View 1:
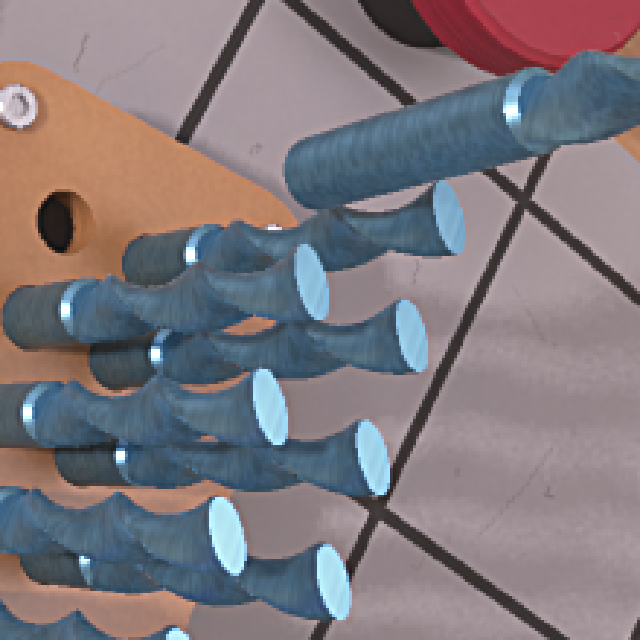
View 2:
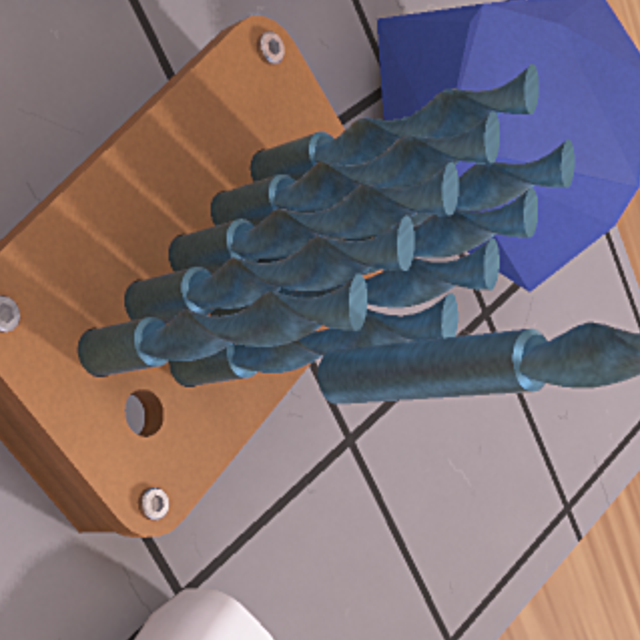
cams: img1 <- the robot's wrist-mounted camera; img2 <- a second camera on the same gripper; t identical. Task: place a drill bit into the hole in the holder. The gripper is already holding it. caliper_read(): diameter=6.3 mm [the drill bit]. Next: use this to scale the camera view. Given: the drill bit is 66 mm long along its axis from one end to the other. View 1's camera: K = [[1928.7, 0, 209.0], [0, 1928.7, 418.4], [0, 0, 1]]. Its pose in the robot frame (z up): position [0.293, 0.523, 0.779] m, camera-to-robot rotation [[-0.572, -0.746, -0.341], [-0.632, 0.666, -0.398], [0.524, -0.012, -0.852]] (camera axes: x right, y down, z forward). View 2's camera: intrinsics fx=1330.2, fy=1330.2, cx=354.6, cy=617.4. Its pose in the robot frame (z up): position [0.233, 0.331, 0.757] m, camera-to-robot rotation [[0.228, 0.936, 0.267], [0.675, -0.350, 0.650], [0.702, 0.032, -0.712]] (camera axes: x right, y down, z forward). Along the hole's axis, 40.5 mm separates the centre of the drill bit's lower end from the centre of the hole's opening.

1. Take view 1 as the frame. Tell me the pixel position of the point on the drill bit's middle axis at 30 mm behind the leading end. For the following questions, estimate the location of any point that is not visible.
(546, 108)
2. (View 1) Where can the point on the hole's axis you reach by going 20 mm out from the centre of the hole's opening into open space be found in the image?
(164, 201)
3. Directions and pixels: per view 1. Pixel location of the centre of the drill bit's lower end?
(310, 174)
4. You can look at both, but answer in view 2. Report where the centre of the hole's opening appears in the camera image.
(144, 413)
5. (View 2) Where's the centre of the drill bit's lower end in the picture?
(333, 377)
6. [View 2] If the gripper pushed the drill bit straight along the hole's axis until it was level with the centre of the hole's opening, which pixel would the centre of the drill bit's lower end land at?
(130, 405)
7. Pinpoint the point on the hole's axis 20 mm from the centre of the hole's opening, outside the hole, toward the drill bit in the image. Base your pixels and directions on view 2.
(236, 400)
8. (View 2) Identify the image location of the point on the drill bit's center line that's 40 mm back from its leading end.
(622, 352)
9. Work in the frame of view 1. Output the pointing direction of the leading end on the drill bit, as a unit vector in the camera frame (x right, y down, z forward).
[-0.51, 0.05, 0.86]
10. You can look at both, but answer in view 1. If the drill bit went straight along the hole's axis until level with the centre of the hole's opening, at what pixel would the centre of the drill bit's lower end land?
(86, 222)
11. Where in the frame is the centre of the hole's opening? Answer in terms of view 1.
(65, 222)
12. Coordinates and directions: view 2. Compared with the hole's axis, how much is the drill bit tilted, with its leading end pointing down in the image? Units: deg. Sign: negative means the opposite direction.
-2
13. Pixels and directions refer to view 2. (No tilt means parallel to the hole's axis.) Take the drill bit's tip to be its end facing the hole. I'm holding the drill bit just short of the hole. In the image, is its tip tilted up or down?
Up
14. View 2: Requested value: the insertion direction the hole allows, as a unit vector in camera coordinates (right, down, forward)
[-0.70, -0.03, 0.71]
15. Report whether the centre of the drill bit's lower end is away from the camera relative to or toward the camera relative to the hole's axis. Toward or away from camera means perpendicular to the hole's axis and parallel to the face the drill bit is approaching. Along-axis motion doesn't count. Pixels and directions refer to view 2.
Toward
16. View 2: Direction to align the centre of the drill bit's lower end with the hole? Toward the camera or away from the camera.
Away
